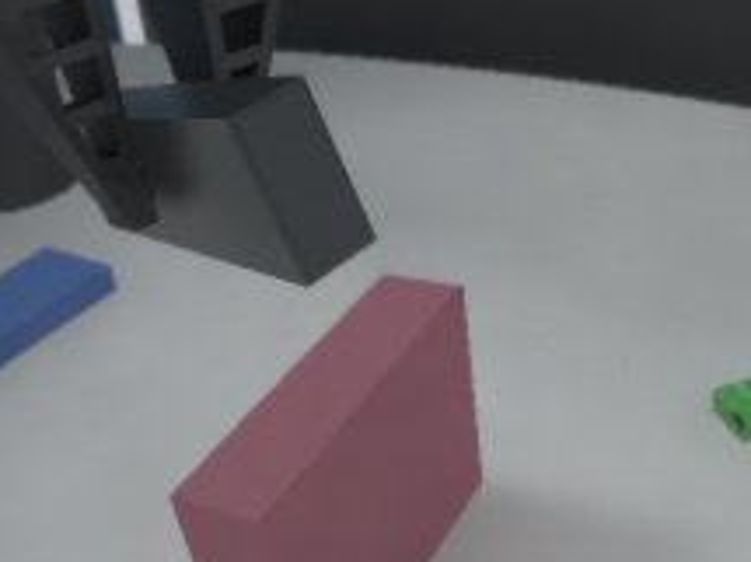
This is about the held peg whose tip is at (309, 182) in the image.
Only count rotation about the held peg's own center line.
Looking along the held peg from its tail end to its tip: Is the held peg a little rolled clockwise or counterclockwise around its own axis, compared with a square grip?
clockwise

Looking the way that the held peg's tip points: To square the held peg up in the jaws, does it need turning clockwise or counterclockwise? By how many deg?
counterclockwise, 10°
